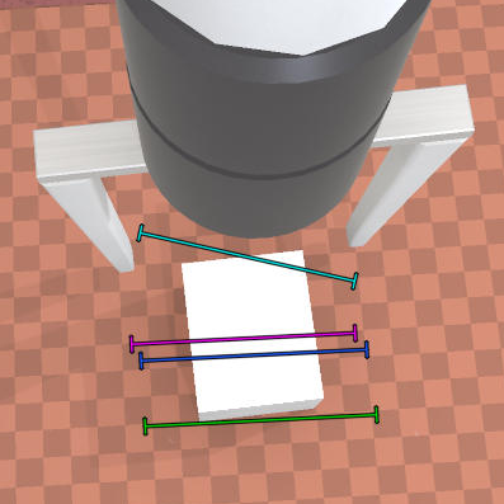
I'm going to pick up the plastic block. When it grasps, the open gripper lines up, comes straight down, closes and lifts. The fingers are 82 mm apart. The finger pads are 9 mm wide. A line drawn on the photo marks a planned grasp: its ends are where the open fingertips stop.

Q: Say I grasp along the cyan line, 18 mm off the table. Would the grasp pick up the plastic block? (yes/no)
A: no
